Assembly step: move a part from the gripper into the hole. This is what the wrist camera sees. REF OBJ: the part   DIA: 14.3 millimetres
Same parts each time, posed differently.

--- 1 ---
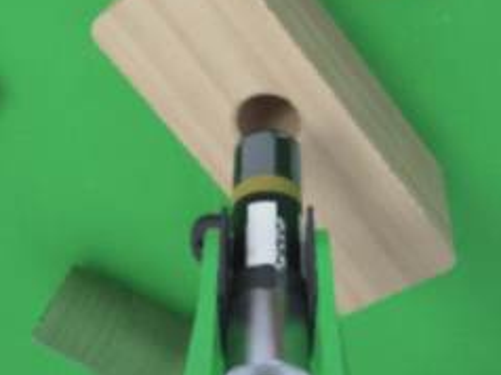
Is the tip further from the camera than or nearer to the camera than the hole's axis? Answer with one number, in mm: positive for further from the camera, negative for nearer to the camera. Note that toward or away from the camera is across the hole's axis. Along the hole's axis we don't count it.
-4.9
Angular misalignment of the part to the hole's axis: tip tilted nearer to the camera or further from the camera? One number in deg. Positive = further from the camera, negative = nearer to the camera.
-14
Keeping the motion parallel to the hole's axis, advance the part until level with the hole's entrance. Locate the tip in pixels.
(276, 109)
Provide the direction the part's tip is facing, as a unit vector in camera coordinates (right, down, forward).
[0.00, -0.67, 0.74]

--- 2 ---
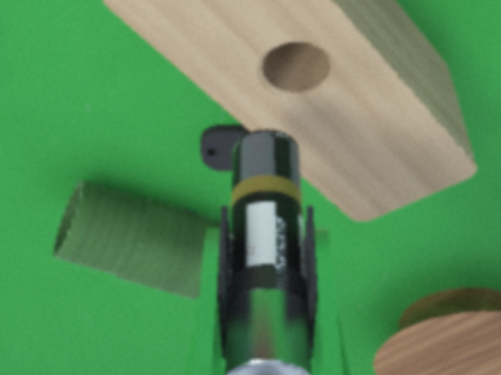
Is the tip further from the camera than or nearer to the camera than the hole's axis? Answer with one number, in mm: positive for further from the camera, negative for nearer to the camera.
4.0
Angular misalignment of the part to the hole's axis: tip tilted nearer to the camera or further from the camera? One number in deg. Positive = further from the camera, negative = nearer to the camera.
0
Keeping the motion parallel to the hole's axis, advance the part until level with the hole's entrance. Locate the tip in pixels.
(266, 84)
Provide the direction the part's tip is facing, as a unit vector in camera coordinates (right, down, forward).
[-0.01, -0.67, 0.74]

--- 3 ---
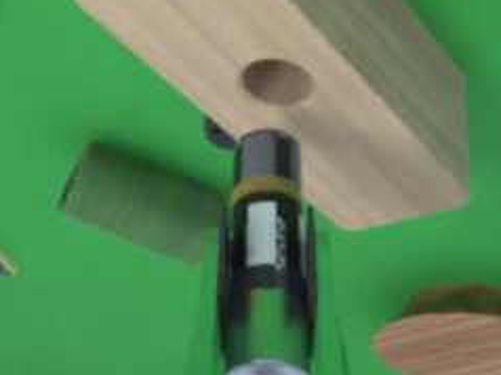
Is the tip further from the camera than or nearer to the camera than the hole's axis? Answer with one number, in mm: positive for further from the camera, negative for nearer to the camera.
6.2
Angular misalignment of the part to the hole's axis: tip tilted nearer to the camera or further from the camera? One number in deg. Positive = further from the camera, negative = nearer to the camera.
7
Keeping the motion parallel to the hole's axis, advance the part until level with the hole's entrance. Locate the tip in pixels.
(275, 104)
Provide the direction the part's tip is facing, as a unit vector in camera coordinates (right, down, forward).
[0.00, -0.67, 0.74]

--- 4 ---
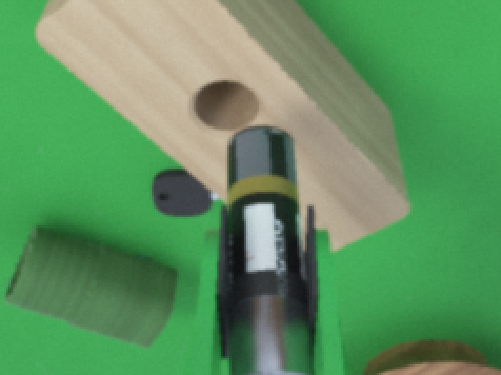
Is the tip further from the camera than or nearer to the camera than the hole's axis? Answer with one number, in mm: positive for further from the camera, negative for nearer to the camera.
-7.6
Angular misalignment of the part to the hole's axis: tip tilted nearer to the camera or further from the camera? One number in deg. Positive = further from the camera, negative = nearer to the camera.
-10
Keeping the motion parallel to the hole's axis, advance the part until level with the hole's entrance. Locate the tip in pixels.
(261, 86)
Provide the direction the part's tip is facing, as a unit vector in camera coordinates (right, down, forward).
[-0.05, -0.73, 0.69]

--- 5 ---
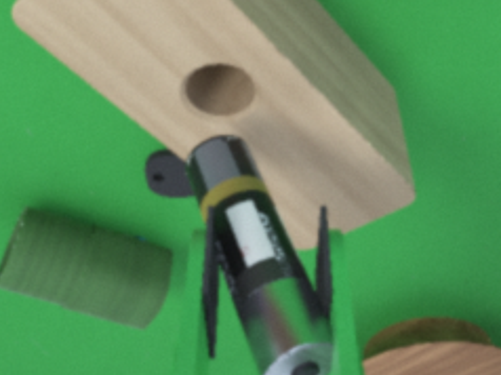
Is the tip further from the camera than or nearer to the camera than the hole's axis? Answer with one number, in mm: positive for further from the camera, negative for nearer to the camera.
5.3
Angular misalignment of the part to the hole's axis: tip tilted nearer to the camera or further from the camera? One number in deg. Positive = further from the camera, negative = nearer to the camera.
3
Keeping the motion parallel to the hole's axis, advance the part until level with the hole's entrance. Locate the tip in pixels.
(220, 111)
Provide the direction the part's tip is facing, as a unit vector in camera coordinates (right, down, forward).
[-0.33, -0.60, 0.73]

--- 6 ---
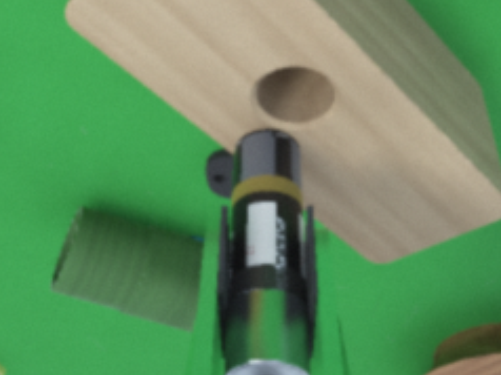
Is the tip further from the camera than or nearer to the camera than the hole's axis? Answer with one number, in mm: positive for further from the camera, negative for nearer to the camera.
15.2
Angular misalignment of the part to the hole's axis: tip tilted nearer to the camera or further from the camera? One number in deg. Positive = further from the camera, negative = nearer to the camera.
0
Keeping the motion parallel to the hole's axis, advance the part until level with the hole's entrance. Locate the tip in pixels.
(267, 148)
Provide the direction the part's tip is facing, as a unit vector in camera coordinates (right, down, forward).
[0.00, -0.67, 0.74]

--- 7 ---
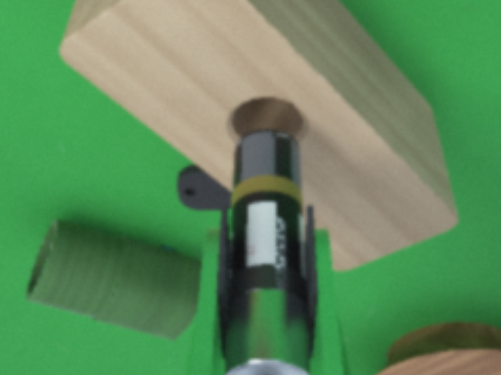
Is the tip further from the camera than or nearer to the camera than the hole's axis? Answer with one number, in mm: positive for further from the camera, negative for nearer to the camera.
0.0
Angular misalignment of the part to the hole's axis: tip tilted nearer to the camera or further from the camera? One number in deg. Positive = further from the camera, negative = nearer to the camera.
0
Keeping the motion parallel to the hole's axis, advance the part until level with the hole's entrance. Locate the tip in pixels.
(267, 126)
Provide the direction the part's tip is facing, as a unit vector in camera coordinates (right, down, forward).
[0.00, -0.67, 0.74]
